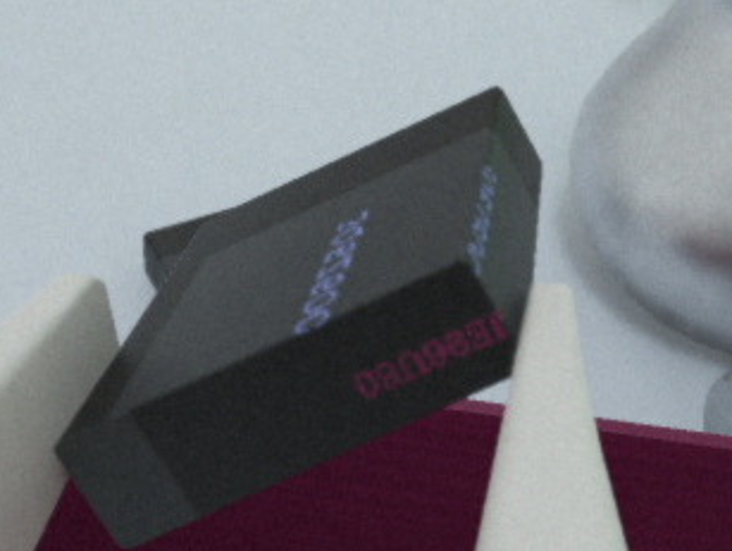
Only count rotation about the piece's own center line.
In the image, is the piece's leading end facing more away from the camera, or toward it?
Away
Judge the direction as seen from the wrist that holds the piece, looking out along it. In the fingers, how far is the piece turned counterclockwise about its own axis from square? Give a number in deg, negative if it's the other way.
26
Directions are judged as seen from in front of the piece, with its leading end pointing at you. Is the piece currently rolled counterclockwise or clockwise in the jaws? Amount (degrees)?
Clockwise, 26 deg
